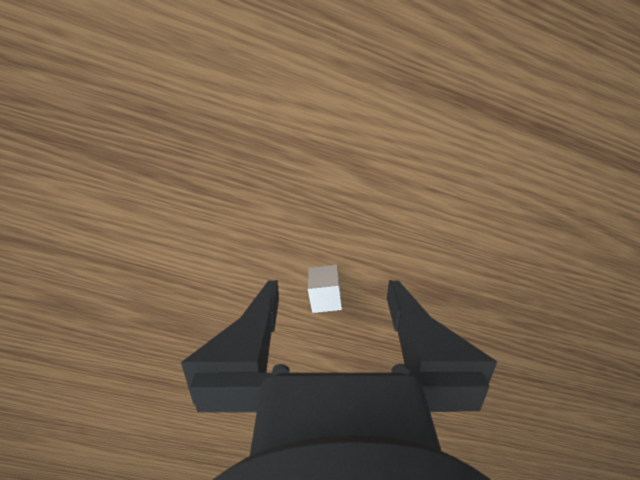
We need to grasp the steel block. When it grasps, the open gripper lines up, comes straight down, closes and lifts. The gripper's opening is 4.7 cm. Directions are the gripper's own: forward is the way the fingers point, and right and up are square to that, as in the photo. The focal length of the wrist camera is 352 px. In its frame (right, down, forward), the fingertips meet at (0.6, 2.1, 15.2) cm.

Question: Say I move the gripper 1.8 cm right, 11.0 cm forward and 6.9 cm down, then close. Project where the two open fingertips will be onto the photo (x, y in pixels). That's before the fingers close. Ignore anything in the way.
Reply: (320, 269) and (378, 269)

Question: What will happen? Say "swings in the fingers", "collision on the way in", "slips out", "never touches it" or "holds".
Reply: collision on the way in

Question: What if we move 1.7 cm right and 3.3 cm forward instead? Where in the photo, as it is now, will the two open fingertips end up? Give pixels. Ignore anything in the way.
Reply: (318, 248) and (409, 248)

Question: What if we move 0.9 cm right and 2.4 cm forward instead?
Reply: (302, 258) and (398, 258)

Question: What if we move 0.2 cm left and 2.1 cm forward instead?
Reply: (279, 261) and (376, 261)

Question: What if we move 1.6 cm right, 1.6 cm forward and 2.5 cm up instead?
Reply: (316, 220) and (425, 220)
